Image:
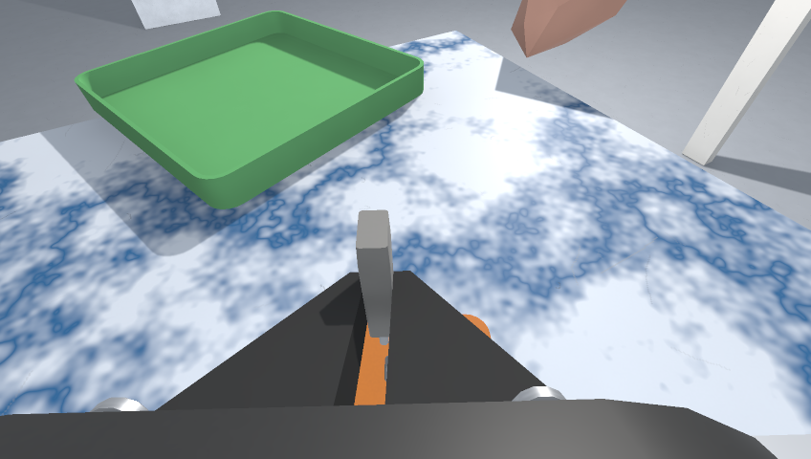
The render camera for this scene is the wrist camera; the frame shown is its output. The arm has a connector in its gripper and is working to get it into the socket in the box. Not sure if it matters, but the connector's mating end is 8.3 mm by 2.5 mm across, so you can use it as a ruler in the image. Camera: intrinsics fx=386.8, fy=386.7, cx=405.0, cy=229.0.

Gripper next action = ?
Move the connector 2.3 mm nearer to the camera. Then slide it straight in.
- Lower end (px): [384, 331]
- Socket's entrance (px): [389, 368]
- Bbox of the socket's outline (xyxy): [384, 355, 393, 382]
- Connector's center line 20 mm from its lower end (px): [379, 291]
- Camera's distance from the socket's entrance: 12.8 cm
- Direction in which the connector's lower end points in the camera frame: [0.02, 0.68, 0.73]
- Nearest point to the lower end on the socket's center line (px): [385, 339]
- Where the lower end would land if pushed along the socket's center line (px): [387, 361]
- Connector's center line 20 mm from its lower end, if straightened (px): [379, 291]
